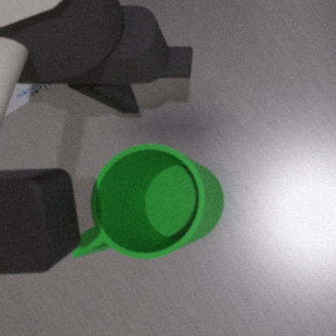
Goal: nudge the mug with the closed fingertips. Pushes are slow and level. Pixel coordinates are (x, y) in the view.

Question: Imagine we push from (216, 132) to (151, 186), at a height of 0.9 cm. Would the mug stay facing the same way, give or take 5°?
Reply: No.

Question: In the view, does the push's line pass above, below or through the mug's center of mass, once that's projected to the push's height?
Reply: Above it

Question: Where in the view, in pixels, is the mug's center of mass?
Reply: (163, 205)

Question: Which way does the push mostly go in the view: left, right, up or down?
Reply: left
